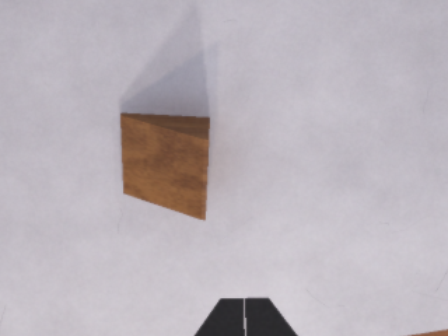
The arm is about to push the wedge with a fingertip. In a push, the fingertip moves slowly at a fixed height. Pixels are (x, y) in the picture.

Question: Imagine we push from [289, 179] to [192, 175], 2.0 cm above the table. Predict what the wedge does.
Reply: It slides along with almost no turn.
